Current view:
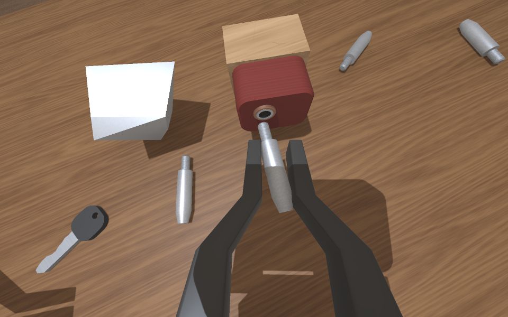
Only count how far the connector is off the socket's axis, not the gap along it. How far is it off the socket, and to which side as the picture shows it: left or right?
2.0 mm to the left
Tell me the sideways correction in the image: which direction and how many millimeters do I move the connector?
Right, 2.0 mm
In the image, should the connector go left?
No
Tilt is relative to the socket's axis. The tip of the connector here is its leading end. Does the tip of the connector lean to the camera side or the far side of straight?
It leans to the camera side, by 3°.
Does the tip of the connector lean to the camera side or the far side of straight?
It leans to the camera side, by 3°.
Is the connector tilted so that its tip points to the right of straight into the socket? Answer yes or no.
no
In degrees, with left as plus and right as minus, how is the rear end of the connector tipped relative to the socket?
-4°
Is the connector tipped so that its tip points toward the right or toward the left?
Its tip points toward the left.
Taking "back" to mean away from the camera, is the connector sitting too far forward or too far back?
too far back
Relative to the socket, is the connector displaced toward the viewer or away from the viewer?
Away from the viewer
